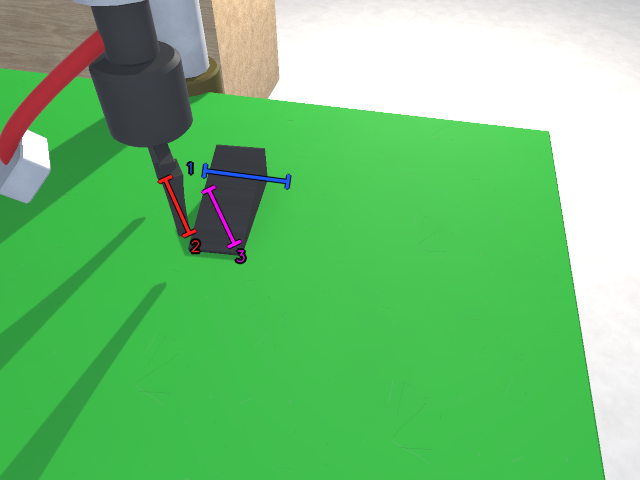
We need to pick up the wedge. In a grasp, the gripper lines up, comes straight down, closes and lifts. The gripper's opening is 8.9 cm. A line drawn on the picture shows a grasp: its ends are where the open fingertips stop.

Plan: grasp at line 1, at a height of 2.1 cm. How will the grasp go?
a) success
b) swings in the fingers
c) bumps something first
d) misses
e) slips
a
